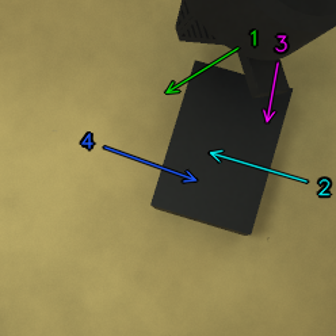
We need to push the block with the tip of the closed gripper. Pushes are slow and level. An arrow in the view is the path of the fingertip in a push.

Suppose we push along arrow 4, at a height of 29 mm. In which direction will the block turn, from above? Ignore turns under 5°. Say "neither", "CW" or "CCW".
CCW
